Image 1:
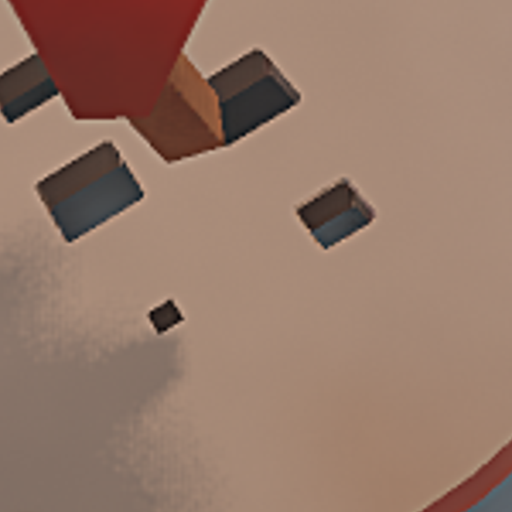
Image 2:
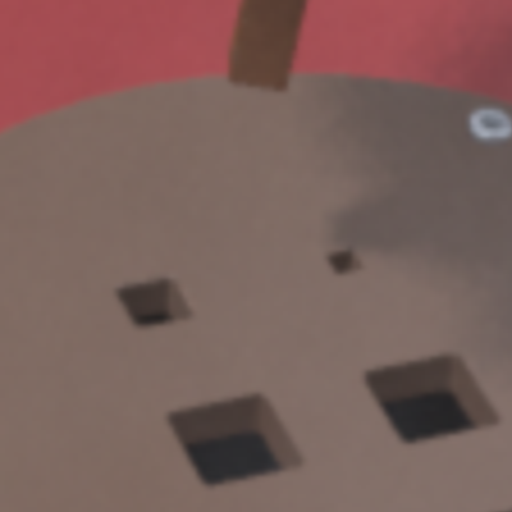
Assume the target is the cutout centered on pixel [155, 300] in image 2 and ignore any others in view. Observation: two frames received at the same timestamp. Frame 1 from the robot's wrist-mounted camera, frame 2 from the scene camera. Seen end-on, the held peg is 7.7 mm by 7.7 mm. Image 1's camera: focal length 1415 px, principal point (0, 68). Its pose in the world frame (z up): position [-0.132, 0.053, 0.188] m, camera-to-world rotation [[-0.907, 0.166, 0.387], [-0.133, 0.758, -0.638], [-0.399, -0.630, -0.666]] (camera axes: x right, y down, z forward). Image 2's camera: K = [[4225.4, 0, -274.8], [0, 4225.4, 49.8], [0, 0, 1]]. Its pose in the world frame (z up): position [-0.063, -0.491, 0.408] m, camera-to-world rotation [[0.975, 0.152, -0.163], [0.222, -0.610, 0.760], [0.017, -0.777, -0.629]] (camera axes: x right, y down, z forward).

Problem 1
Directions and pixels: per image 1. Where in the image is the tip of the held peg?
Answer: (192, 129)
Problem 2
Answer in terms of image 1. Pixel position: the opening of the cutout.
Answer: (334, 213)
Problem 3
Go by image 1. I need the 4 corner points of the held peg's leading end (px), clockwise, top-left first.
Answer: (161, 112), (218, 94), (225, 147), (167, 165)
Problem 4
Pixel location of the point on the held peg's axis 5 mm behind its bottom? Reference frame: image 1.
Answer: (176, 110)
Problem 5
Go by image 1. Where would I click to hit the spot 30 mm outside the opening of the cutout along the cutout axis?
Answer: (276, 79)
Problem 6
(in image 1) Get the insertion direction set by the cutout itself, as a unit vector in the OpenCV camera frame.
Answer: [0.40, 0.63, 0.67]
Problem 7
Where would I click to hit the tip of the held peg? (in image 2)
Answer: (256, 73)
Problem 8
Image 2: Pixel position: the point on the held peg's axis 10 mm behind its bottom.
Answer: (271, 8)
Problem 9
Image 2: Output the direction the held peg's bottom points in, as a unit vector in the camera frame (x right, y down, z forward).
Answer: [-0.13, 0.85, 0.51]
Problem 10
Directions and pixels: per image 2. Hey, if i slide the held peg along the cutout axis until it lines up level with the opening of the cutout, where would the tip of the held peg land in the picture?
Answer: (232, 266)
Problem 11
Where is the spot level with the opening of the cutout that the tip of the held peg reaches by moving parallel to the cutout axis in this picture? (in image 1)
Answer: (268, 276)
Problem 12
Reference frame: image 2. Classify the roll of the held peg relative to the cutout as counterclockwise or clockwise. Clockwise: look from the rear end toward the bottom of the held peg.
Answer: Clockwise
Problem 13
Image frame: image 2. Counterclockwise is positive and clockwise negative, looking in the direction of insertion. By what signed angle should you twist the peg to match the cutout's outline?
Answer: +24.0°
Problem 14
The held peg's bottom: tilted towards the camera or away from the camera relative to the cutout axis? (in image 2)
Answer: Towards
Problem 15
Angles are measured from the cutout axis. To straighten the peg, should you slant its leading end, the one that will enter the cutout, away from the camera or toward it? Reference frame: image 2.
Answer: away
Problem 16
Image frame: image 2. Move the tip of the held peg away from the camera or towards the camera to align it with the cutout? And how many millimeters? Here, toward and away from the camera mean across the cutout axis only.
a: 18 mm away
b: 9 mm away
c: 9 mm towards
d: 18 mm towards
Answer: c
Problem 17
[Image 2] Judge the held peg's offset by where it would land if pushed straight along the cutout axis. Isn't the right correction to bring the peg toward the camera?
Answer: Yes
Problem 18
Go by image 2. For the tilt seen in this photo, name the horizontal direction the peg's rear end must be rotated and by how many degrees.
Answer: Left, 5.2°
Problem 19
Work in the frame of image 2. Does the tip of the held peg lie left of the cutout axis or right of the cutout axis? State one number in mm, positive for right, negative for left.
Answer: 10
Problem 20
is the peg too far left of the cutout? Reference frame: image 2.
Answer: no
